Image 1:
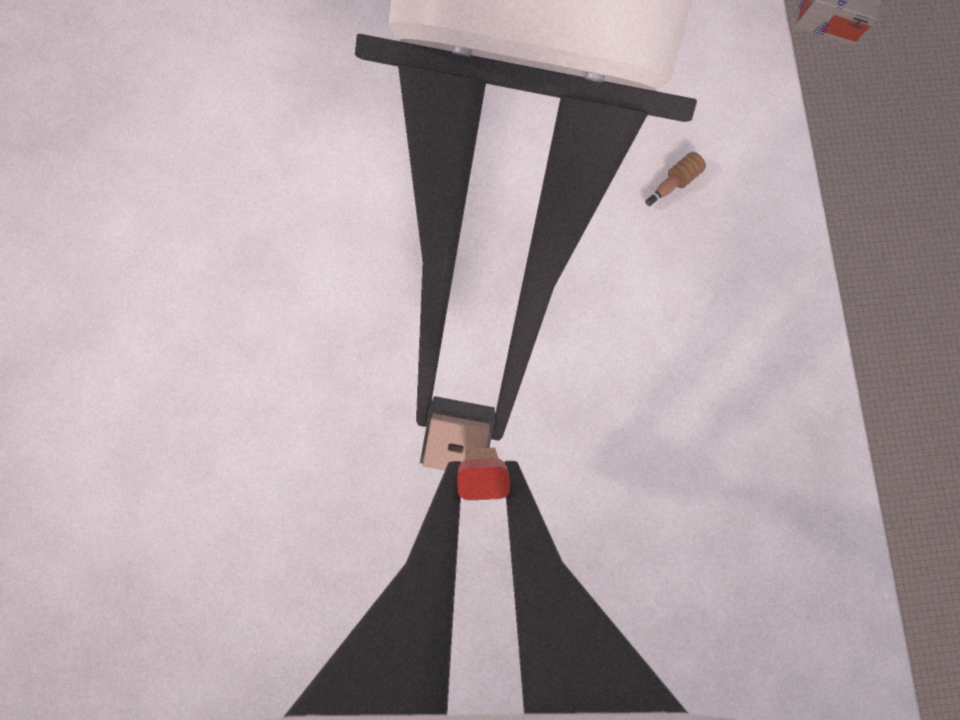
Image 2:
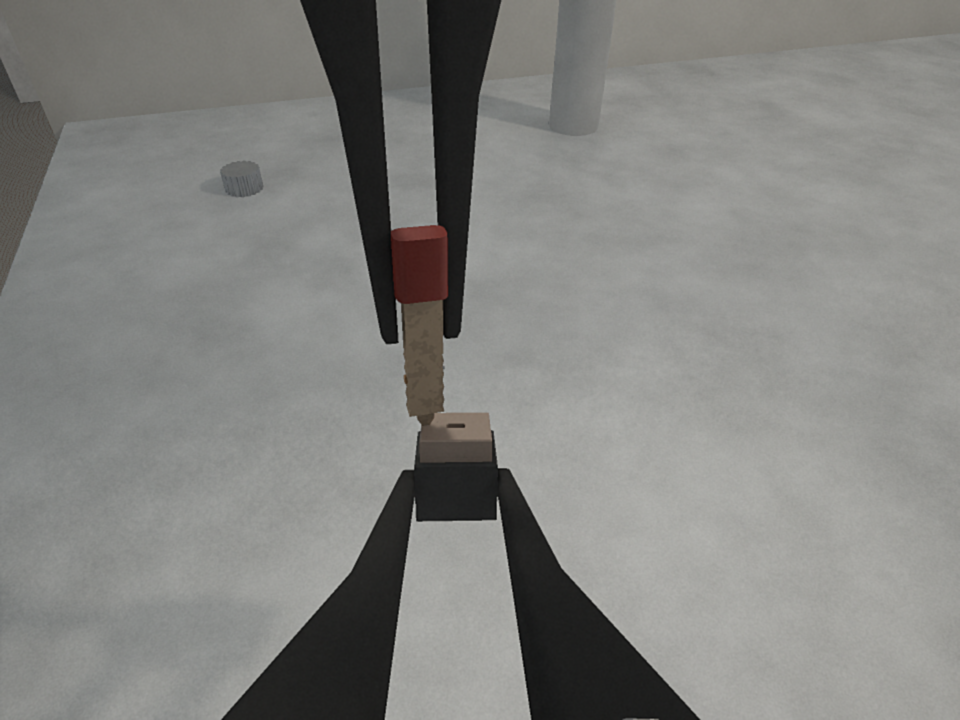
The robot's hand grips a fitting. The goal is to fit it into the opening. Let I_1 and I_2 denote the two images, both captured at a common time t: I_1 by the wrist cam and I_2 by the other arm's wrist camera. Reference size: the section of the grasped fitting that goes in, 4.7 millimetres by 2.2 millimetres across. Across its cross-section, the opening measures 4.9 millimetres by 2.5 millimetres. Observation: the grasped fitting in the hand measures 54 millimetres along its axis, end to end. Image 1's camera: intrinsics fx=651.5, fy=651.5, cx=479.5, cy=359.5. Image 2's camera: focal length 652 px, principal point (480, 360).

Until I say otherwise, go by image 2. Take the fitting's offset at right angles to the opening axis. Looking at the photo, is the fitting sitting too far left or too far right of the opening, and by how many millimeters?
Too far left, 8.0 mm
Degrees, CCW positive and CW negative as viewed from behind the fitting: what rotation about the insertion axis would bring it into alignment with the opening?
-13°
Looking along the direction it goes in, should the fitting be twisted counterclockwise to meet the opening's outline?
No.
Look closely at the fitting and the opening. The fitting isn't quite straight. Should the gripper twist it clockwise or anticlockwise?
clockwise
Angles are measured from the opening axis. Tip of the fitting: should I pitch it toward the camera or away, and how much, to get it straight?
Toward, 12°
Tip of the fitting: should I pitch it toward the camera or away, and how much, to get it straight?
Toward, 12°
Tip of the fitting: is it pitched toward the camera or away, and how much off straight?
Away, 12°
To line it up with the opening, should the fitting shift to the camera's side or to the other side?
the camera's side
